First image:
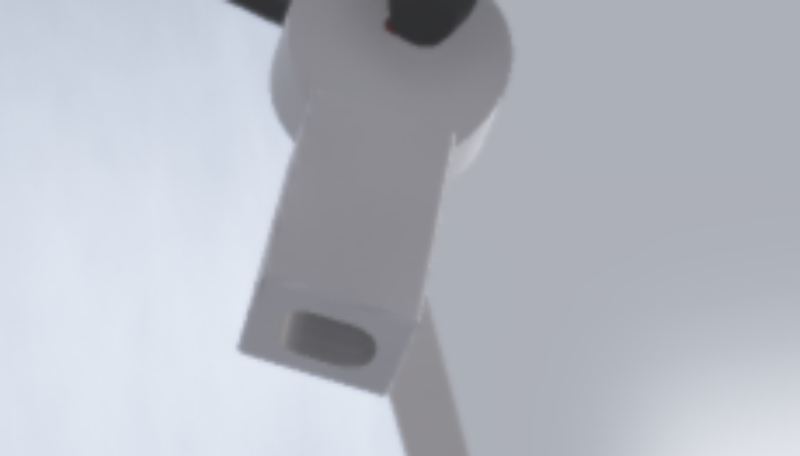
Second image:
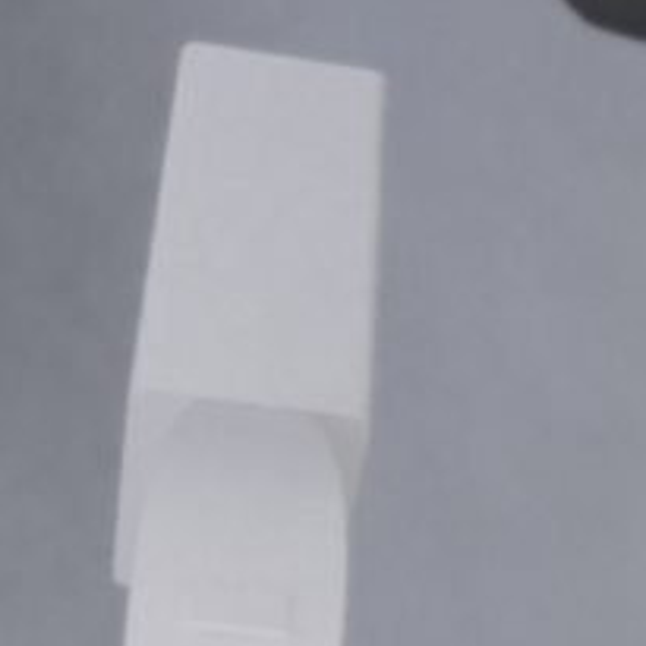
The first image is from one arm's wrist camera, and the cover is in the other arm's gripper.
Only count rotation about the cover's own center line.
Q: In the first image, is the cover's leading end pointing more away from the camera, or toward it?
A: toward
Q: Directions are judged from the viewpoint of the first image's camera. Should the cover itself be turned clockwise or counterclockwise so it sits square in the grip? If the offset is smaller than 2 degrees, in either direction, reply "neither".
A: clockwise
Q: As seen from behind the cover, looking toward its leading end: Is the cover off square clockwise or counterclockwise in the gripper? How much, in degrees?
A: clockwise, 10 degrees
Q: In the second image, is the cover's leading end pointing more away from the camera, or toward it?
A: away
